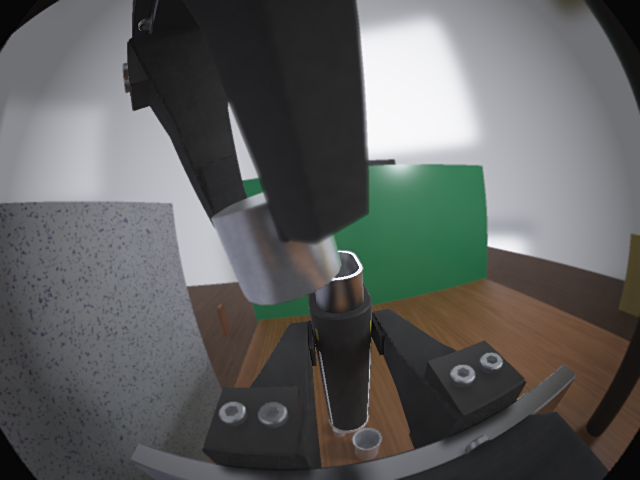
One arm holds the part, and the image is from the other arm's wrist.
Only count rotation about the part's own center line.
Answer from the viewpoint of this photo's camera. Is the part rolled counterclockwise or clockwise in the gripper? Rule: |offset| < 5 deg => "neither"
clockwise
